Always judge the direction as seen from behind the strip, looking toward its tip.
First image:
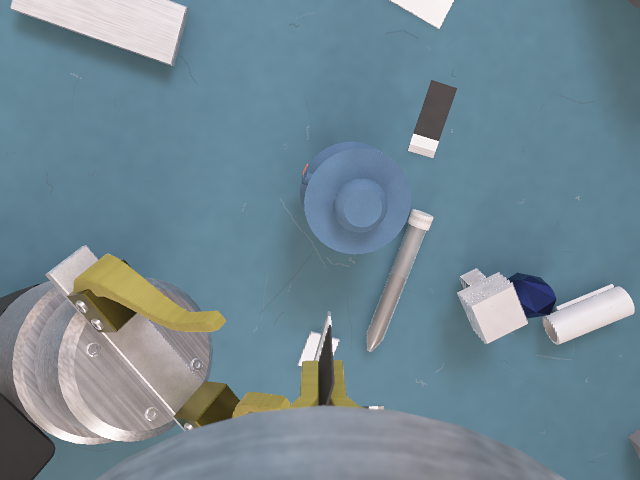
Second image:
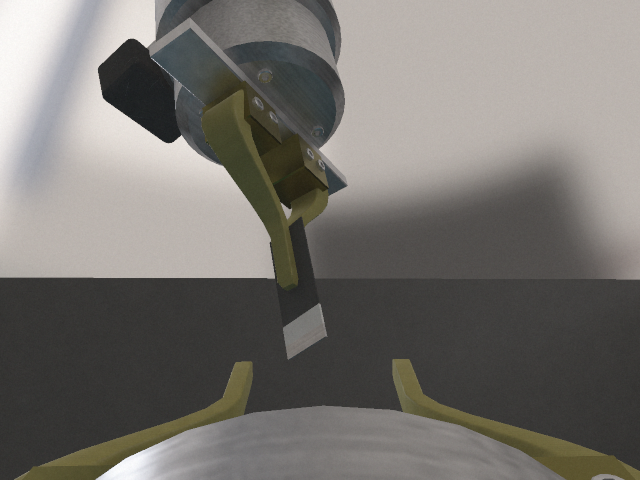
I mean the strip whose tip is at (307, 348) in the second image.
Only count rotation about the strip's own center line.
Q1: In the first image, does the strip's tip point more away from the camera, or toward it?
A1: away

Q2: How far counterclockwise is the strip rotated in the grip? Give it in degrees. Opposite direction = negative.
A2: -16
